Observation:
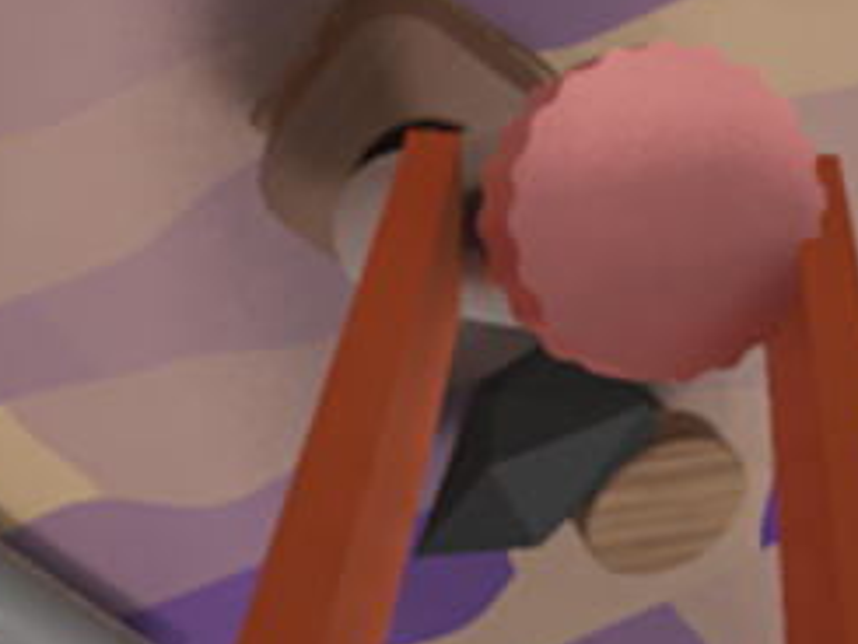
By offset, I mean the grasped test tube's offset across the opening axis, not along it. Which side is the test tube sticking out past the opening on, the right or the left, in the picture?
left
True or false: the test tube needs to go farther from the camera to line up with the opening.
True
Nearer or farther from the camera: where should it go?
farther
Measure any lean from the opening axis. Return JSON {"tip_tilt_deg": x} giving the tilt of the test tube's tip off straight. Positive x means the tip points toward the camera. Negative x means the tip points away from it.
{"tip_tilt_deg": -17.3}
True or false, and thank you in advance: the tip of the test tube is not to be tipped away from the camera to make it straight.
True
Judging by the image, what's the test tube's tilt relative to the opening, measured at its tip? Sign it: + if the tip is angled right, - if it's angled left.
-13.2°
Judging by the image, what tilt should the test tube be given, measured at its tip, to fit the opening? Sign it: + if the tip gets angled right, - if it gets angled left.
13.2°
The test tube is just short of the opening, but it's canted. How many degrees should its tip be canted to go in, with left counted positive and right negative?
-13.2°
